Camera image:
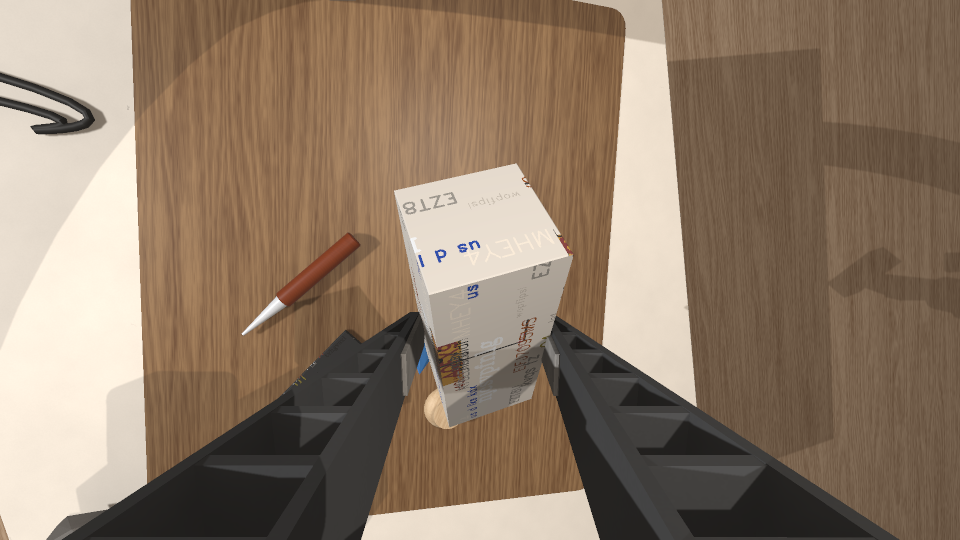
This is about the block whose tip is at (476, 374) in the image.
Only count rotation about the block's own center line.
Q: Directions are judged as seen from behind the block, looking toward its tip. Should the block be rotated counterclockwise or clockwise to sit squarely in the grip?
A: Clockwise
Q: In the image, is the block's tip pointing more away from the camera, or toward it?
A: Away
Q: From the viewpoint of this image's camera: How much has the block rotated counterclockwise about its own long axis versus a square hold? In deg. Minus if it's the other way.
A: 19
